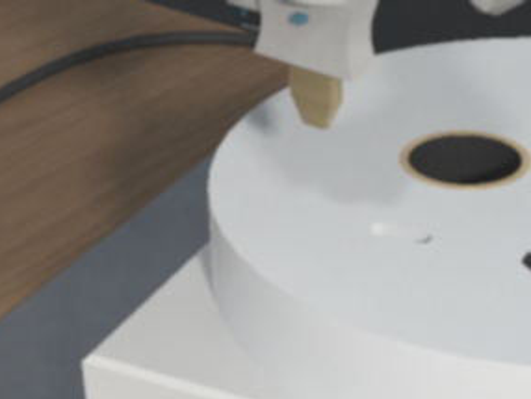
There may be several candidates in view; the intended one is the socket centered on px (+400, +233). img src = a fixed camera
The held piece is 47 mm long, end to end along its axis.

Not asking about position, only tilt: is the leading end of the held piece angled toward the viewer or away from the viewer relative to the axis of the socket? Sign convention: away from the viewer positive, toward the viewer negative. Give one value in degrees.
+1
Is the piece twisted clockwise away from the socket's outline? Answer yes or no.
Yes
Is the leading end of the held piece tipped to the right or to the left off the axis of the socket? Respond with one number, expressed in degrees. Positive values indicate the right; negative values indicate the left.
0
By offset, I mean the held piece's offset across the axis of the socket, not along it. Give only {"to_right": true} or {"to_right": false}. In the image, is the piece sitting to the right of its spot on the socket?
{"to_right": false}
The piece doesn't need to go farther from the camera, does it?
No, it doesn't.
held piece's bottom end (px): (315, 125)
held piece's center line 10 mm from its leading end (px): (315, 53)
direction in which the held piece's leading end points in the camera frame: [0.06, 0.79, 0.62]
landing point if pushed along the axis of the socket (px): (315, 228)
